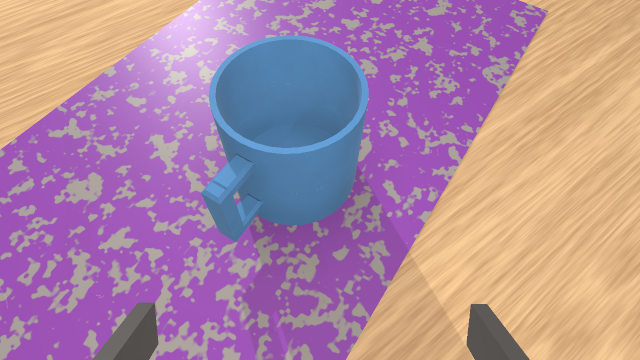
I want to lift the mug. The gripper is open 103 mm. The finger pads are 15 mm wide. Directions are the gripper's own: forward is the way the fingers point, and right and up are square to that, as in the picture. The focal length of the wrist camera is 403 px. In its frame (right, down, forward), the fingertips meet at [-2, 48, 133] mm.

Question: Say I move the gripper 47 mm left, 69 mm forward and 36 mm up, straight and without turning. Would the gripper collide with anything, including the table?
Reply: No
